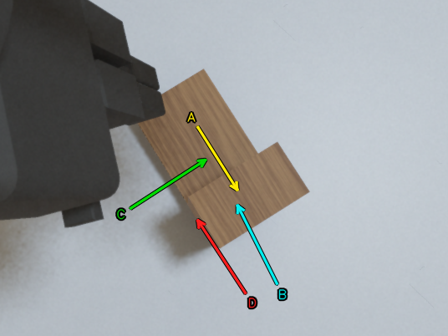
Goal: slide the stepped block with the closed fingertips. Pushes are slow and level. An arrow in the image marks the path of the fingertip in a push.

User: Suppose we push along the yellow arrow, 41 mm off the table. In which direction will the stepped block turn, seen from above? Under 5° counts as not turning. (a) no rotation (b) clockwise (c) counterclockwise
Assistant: a
